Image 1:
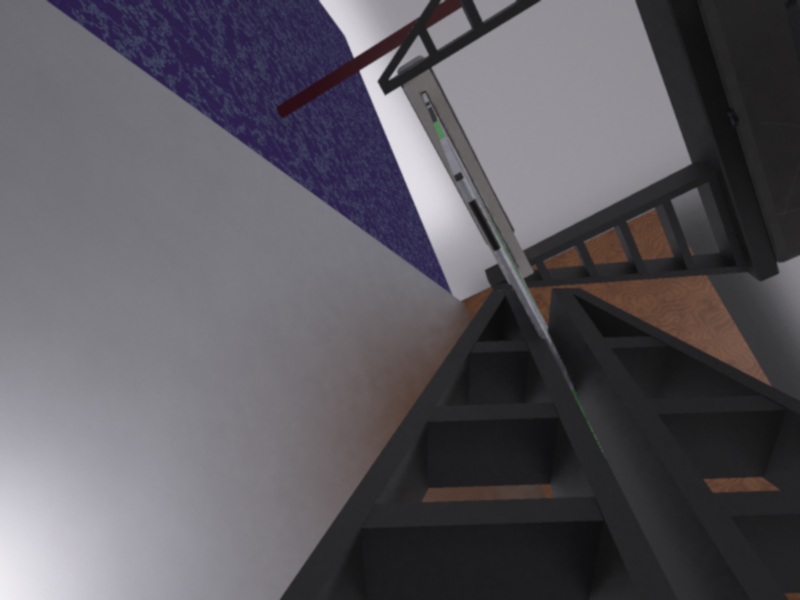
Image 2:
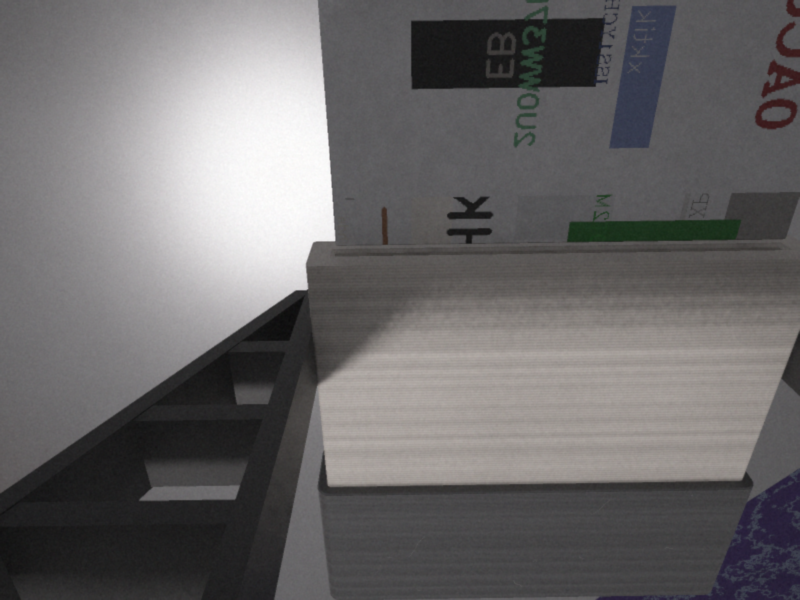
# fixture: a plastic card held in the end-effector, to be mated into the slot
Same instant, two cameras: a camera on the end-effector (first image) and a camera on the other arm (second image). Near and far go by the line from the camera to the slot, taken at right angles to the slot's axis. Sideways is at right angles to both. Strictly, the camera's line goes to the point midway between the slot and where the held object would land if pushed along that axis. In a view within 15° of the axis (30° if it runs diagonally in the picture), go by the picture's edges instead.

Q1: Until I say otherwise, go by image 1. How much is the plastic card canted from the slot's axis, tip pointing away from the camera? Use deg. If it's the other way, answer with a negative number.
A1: 0
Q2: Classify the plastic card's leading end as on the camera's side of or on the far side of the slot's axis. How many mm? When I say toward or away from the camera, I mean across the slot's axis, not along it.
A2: 0.0 mm
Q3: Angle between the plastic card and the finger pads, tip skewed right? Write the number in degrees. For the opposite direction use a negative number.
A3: 0
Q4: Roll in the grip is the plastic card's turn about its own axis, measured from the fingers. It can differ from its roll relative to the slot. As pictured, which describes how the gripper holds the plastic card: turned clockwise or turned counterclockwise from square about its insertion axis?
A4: It's held turned counterclockwise from square.
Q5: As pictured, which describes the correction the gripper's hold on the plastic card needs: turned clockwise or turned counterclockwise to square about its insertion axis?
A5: It needs to be turned clockwise.
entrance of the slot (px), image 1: x=473, y=187
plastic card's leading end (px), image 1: x=473, y=188
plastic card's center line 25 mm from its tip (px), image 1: x=487, y=217
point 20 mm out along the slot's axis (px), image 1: x=484, y=209
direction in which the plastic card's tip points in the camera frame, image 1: [-0.01, -0.43, 0.90]
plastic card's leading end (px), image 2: x=559, y=241
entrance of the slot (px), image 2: x=558, y=249
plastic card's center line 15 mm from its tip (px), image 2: x=576, y=112
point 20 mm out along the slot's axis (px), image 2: x=582, y=73
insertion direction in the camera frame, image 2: [0.01, 0.88, 0.48]
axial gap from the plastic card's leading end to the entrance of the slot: 1.0 mm
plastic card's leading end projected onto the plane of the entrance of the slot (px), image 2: x=558, y=249
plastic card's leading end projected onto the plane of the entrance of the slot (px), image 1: x=473, y=187
